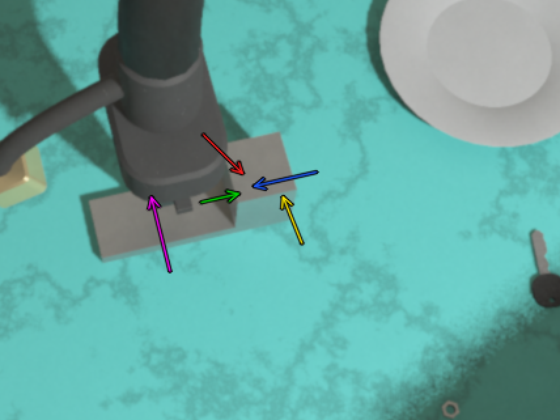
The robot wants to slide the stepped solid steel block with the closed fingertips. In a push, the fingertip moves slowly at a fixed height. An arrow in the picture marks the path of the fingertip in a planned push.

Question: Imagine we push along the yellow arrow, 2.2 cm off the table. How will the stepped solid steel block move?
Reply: It slides, and turns counterclockwise by about 15° (seen from above).
